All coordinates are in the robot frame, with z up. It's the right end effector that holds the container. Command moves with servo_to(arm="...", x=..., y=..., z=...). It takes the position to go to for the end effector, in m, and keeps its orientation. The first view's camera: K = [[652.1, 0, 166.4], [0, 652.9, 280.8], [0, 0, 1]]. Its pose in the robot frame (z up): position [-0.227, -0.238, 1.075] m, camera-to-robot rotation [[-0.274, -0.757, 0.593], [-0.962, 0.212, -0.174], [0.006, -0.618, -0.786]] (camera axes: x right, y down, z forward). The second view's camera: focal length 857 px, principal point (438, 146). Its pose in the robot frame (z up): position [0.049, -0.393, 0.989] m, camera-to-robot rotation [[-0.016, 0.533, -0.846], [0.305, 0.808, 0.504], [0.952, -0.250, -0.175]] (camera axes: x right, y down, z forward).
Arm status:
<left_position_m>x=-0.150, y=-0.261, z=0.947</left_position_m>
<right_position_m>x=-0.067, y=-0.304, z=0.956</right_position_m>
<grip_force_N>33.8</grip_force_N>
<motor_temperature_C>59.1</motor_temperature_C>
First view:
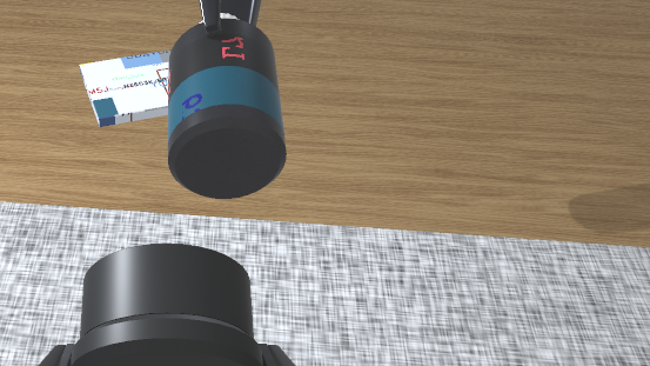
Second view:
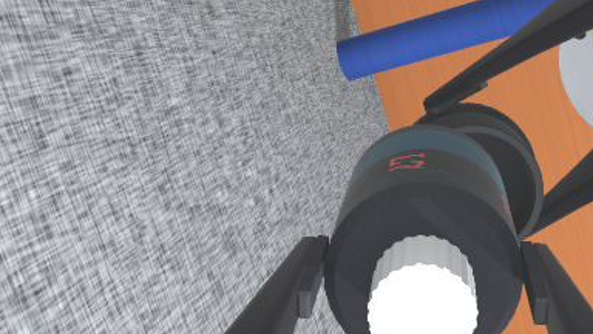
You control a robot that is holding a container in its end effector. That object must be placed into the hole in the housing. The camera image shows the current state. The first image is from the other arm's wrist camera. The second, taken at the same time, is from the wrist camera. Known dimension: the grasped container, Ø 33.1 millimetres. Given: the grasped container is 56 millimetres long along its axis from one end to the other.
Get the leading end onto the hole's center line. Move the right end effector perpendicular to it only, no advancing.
servo_to(arm="right", x=-0.064, y=-0.287, z=0.966)
